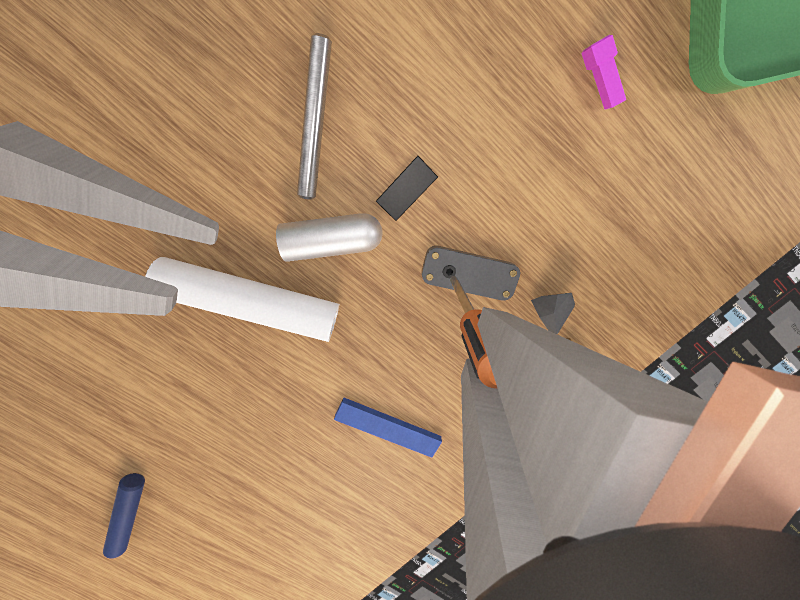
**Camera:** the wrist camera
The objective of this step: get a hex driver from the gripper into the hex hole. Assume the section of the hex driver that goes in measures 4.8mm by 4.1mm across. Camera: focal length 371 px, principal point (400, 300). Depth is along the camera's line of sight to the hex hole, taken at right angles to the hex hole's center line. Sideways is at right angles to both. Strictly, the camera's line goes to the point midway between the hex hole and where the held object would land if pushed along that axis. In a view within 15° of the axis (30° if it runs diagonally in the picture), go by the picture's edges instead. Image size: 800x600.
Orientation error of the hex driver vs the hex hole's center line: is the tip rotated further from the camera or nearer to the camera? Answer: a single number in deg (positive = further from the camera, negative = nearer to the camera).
0
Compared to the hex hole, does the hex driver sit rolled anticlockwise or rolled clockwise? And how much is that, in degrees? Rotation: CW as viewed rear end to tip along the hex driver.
Unclear from this view: probably between 25° clockwise and 9° anticlockwise. A closer look or another angle would help.
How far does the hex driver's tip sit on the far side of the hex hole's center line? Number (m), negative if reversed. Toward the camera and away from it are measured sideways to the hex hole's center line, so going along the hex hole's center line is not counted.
-0.0021
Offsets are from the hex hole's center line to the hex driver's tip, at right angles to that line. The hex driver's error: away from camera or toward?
Toward the camera.
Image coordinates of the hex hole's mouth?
(449, 272)
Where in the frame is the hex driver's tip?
(453, 279)
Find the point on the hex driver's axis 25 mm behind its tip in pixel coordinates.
(460, 291)
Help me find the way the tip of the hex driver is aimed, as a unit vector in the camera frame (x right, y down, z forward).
[0.00, -0.33, 0.94]
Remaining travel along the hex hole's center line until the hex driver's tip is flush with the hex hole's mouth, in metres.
0.0240 m
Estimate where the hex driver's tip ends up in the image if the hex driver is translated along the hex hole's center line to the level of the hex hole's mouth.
(448, 268)
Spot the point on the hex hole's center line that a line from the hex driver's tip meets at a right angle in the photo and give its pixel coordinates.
(454, 282)
